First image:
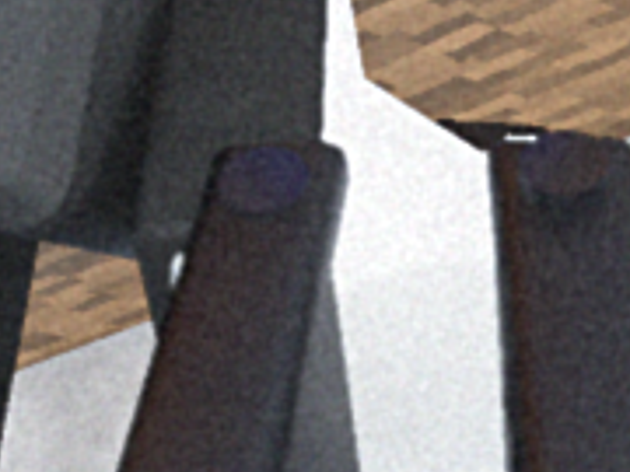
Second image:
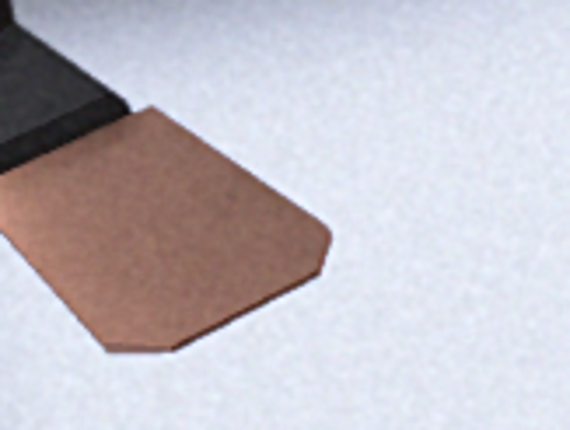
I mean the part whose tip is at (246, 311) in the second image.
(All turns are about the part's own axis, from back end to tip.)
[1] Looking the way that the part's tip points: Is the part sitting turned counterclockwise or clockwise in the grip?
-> clockwise
